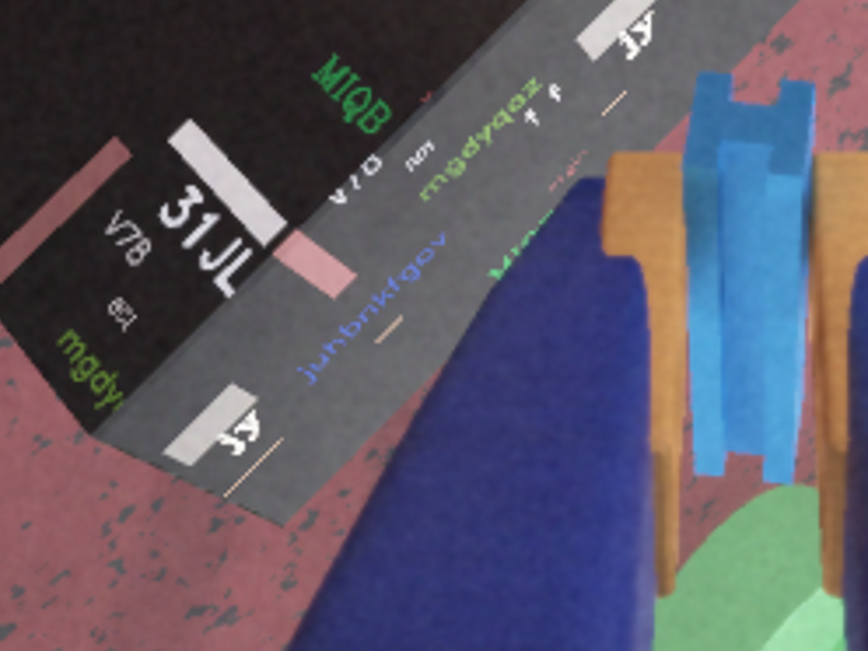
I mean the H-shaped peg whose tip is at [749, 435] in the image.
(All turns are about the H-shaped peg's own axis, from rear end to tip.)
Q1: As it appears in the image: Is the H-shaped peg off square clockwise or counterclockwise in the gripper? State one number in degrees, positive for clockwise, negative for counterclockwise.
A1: 7.1
